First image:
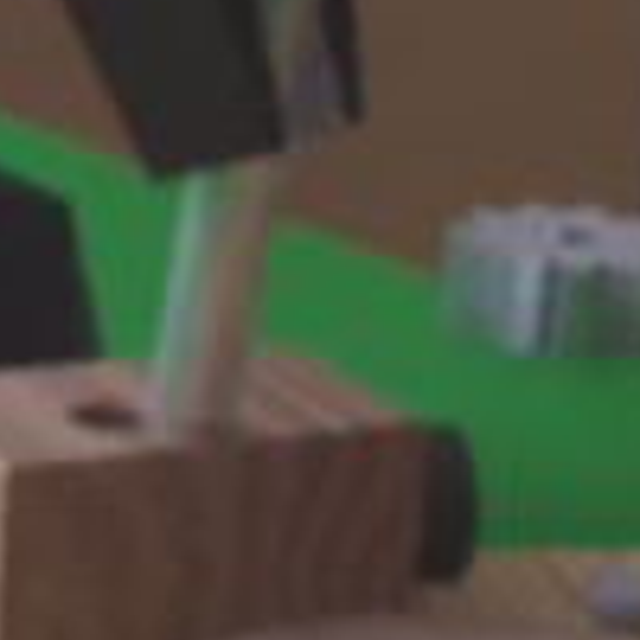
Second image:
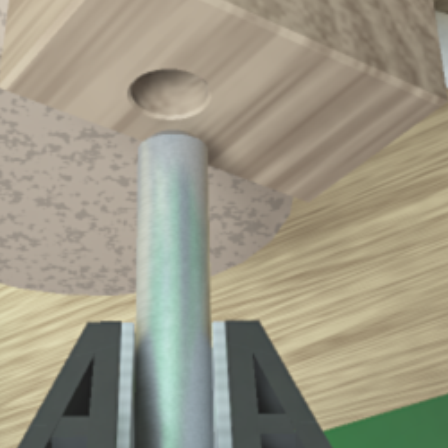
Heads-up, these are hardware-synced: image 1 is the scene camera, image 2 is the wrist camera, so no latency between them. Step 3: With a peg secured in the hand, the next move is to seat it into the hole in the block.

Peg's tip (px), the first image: [190, 420]
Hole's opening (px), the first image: [115, 416]
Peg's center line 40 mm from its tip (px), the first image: [264, 24]
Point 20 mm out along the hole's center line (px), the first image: [127, 220]
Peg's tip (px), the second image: [172, 141]
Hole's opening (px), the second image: [169, 95]
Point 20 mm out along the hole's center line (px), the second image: [166, 239]
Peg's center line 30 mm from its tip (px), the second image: [173, 376]
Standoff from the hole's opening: 1 mm
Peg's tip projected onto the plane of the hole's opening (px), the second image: [172, 133]
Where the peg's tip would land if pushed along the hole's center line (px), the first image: [189, 432]
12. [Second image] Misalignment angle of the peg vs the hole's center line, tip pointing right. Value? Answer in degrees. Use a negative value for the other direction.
-1
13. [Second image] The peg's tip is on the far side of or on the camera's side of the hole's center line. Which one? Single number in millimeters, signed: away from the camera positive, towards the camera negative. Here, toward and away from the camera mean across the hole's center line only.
8
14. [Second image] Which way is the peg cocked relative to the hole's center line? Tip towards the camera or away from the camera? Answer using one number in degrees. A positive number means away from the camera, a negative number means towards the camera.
-7
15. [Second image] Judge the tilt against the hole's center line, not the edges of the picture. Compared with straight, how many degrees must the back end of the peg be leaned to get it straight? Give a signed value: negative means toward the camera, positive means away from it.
-7°
